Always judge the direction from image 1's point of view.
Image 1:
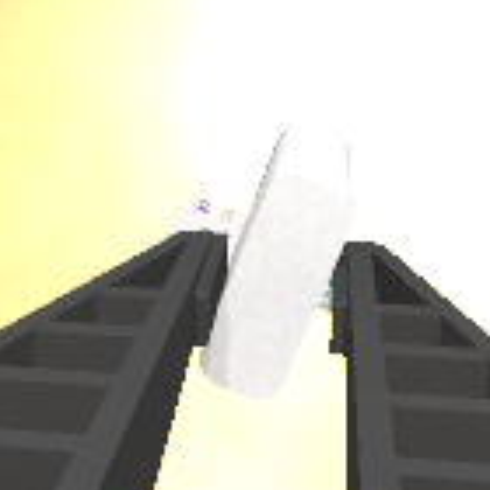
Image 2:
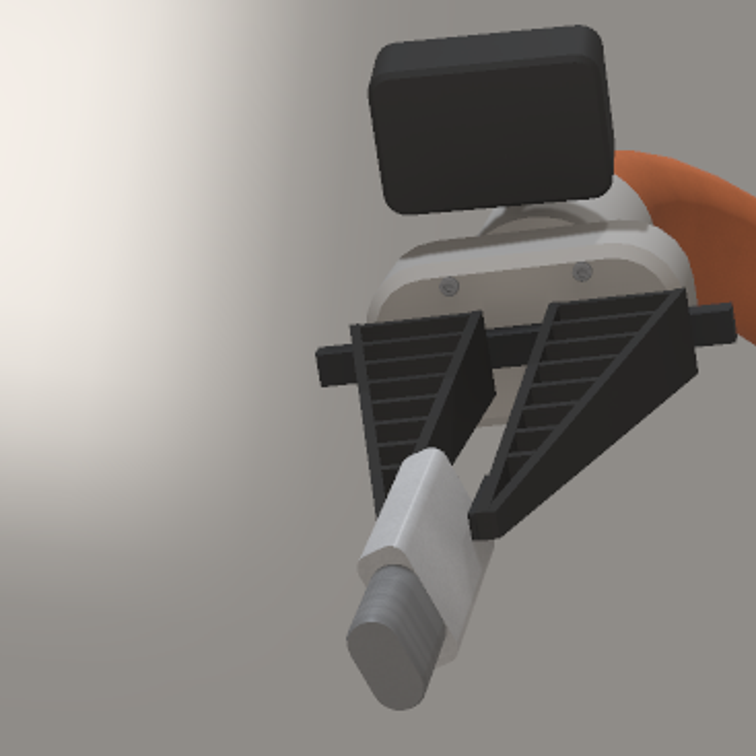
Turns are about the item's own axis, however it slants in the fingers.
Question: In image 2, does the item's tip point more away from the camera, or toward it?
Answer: toward

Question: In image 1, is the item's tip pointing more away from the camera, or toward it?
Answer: away

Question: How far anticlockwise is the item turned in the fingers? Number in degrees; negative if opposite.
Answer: -20
